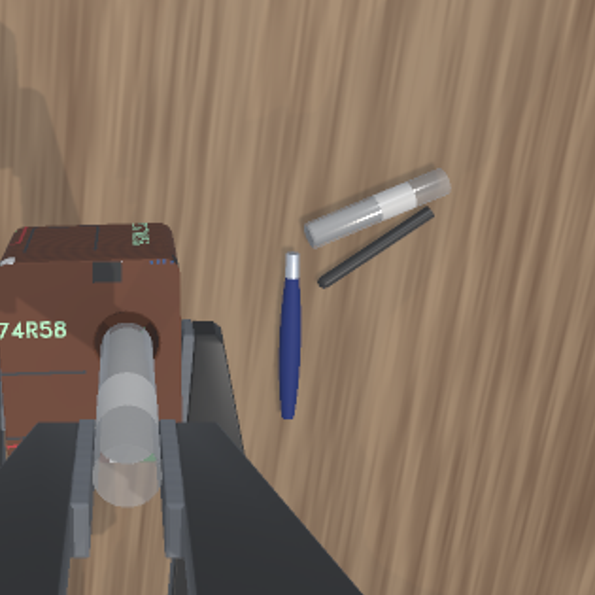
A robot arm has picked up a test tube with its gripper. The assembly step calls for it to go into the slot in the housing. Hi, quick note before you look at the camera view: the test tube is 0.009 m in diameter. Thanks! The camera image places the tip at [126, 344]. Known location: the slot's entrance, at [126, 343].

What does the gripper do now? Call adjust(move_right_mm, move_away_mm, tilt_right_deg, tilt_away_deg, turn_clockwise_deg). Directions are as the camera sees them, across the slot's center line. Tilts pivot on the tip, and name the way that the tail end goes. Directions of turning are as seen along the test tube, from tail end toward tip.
adjust(0.0, 0.0, 0, 0, 0)
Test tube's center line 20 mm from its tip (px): [127, 388]
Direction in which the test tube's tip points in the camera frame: [0.01, -0.33, 0.94]
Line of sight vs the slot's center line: 20°

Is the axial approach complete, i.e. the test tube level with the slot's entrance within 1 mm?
Yes
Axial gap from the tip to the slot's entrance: 0.001 m
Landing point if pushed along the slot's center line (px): [126, 343]
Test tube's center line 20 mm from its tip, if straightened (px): [127, 388]
